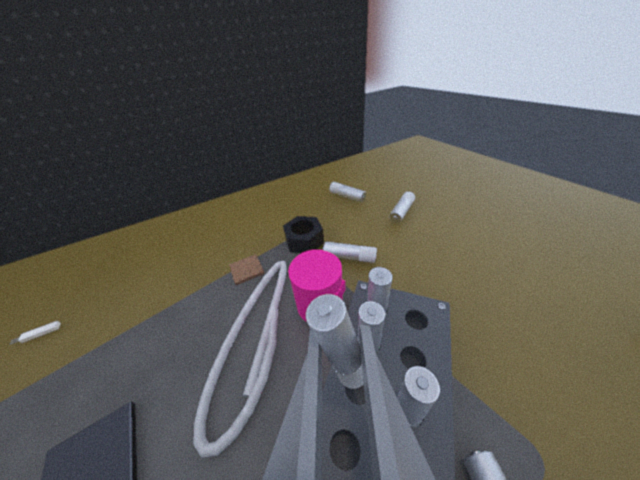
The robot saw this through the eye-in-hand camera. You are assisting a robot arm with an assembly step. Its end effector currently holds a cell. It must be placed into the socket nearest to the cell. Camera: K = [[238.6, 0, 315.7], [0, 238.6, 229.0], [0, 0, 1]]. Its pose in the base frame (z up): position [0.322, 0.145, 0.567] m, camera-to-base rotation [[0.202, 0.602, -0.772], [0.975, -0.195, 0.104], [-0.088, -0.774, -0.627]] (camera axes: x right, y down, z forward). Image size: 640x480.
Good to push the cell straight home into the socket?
No. Tilt the cell's upper end 12° right, pivoting on its bottom. Shift the cell 3.1 mm right and 4.2 mm away from the camera. Then push it straight in.
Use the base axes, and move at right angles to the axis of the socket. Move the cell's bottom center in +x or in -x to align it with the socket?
-x
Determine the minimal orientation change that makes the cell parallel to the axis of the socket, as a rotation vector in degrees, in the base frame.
[-11, 4, 0]
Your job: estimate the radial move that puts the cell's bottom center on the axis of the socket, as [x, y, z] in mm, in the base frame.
[-2.8, 4.5, 0.0]
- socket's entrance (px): [358, 388]
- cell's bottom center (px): [352, 371]
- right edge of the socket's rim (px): [372, 391]
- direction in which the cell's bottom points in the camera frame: [0.28, 0.77, 0.58]
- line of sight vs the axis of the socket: 17°
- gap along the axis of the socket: 34.9 mm
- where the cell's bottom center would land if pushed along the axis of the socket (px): [352, 396]
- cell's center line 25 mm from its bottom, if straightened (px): [353, 346]
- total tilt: 12°
